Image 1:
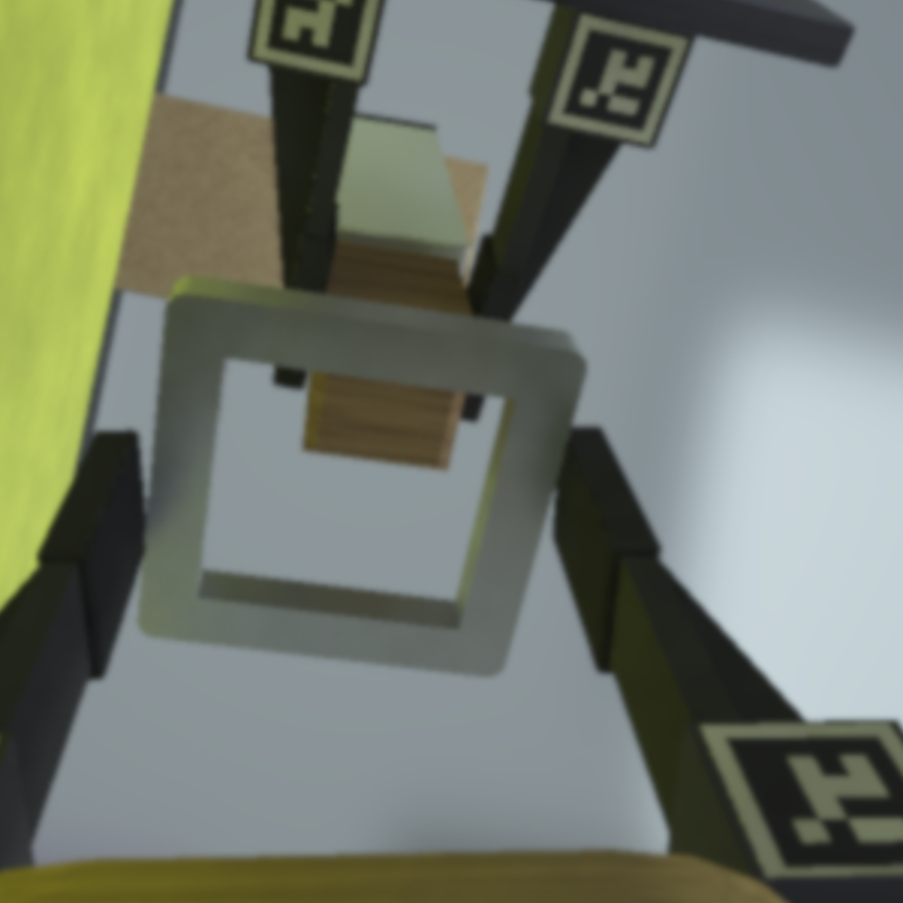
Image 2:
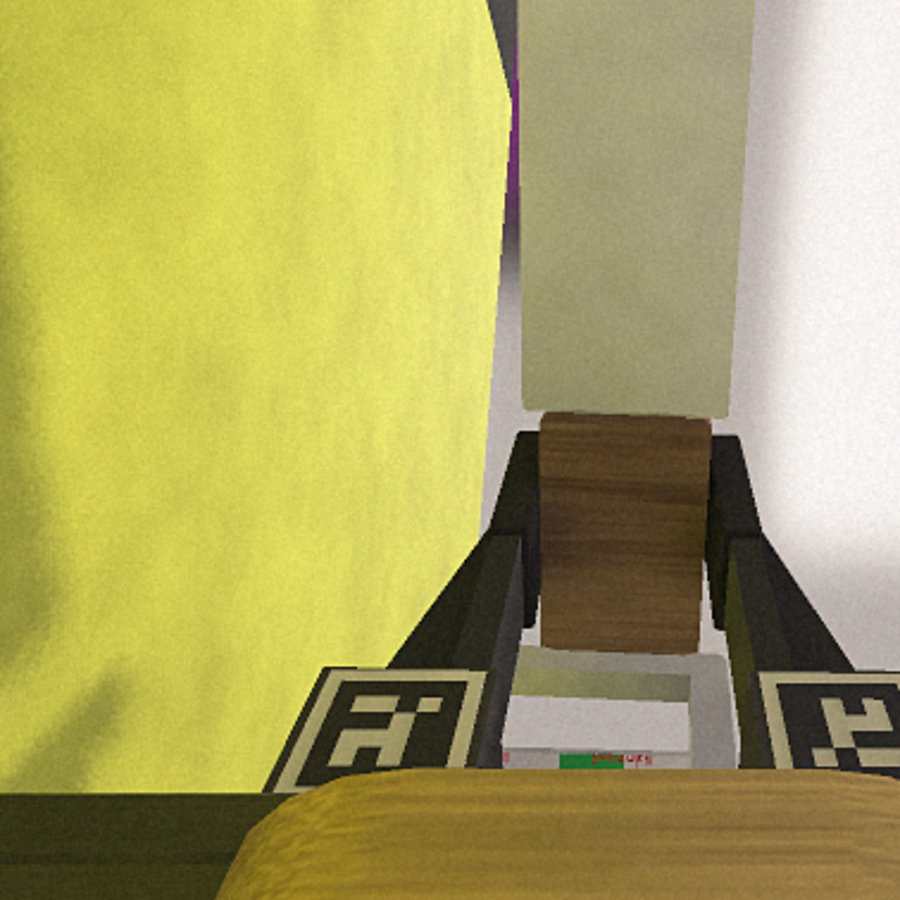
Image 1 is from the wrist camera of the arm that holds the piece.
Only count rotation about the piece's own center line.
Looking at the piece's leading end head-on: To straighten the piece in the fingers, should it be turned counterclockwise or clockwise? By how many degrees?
9° clockwise
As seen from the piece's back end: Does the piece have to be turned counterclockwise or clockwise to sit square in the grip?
counterclockwise
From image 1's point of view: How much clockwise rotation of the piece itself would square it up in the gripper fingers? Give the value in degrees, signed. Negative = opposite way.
-9
